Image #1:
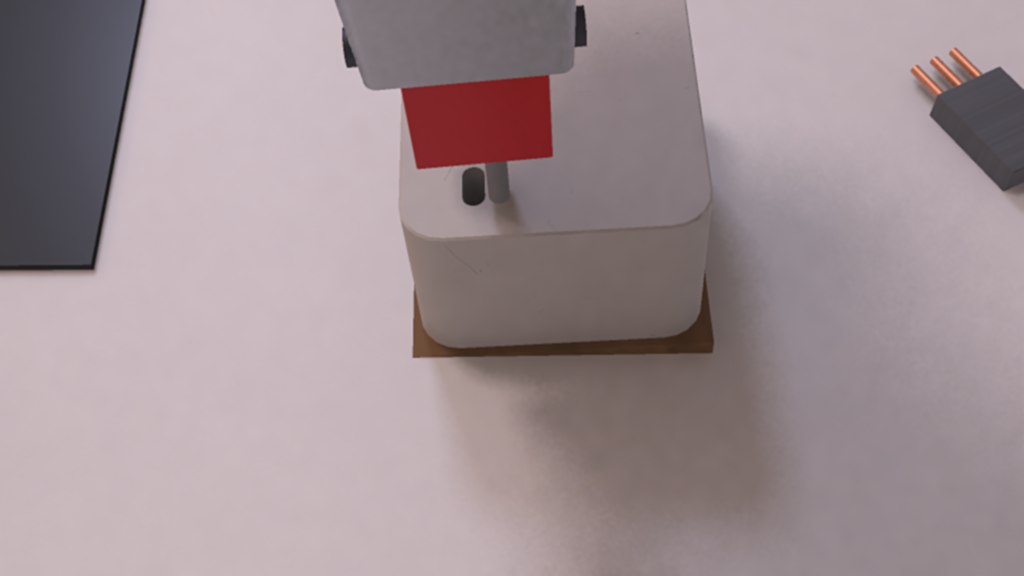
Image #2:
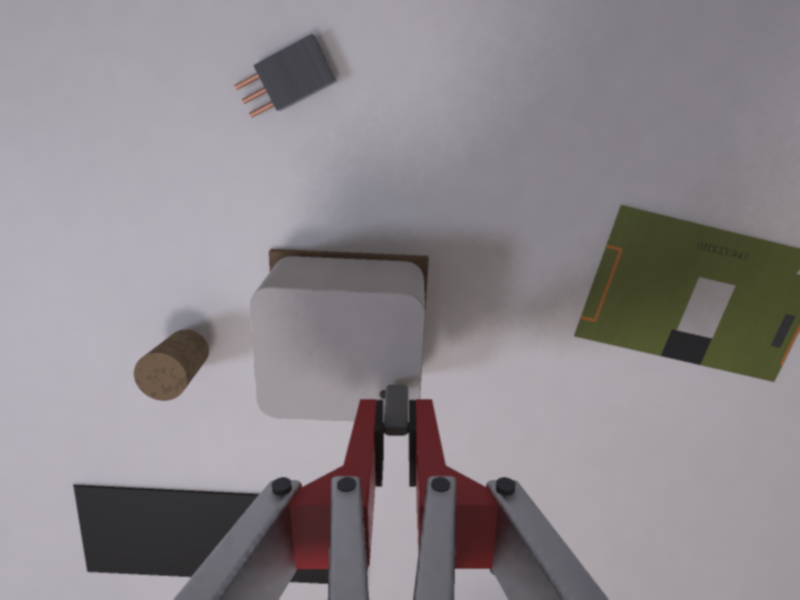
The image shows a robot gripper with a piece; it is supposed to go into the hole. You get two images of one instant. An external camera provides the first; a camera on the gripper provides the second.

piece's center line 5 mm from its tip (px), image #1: (496, 166)
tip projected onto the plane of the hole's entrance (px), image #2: (397, 384)
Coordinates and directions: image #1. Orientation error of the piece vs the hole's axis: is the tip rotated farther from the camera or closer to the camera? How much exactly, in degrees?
1° farther
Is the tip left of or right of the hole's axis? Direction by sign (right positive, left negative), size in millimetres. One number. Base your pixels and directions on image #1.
+4.0
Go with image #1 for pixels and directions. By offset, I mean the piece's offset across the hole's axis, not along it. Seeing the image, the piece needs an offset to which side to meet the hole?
The left
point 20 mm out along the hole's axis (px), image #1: (462, 103)
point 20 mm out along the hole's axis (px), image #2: (388, 428)
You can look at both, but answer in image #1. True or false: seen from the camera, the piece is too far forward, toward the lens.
True
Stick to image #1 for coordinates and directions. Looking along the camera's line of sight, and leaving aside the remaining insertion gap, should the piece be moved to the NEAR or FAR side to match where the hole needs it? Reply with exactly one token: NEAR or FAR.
FAR
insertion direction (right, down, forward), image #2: [0.02, -0.37, 0.93]
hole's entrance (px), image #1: (473, 186)
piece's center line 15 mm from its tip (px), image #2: (396, 413)
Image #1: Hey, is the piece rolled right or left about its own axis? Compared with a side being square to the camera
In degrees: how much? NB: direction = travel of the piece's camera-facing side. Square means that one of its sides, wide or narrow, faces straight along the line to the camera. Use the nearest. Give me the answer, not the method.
1° left
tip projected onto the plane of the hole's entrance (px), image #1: (499, 195)
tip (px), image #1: (498, 185)
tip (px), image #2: (396, 388)
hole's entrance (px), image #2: (390, 394)
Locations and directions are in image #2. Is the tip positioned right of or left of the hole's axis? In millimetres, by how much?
2.0 mm right
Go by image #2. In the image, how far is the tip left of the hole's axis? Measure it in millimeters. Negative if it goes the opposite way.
-2.0
